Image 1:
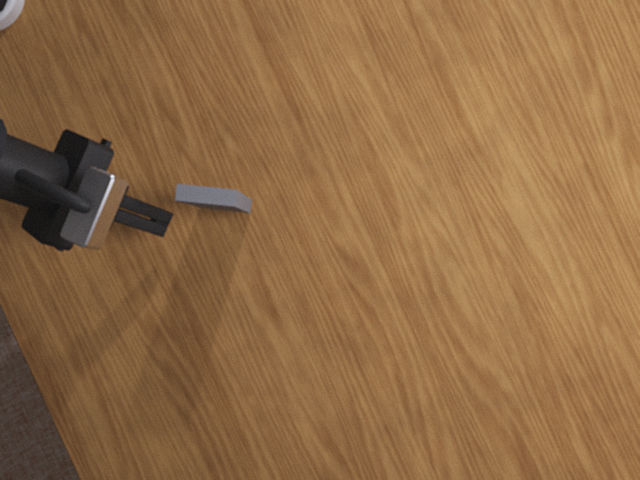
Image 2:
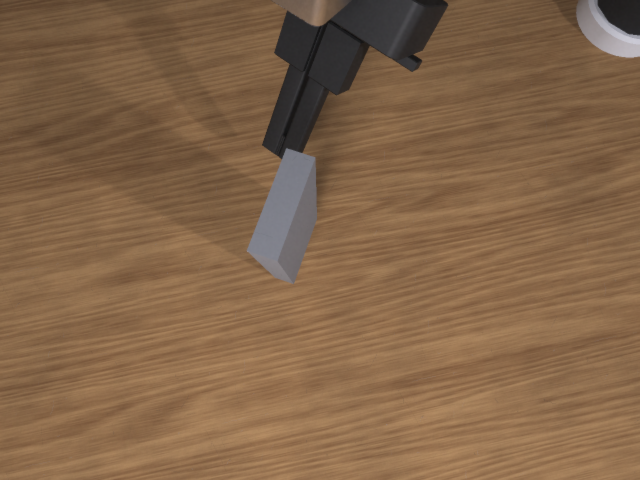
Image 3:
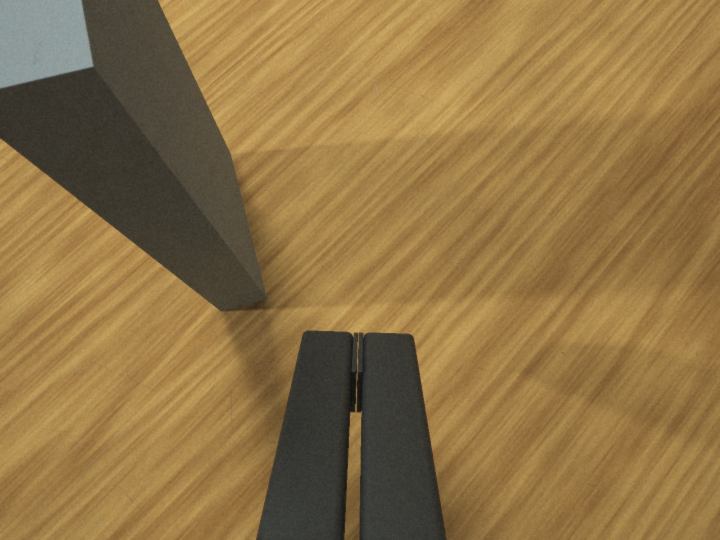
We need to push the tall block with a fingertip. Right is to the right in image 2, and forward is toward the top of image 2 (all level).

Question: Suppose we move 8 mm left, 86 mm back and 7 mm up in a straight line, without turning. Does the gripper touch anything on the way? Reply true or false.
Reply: true
